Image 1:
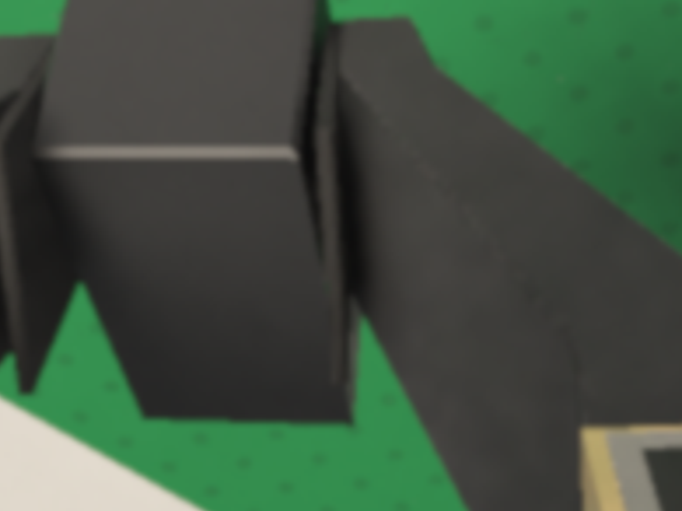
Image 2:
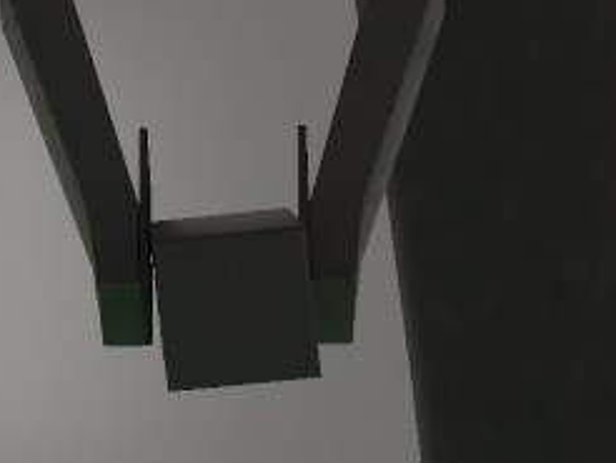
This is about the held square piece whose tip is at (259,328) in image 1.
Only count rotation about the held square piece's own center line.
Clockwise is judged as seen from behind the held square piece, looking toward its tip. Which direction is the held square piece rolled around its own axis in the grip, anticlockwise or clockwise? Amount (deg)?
5° clockwise
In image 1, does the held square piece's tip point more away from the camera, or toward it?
away
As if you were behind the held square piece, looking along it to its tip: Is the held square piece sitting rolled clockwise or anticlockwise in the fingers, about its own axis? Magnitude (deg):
5° clockwise
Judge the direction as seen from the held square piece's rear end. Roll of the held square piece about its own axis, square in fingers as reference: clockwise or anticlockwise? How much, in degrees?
5° clockwise
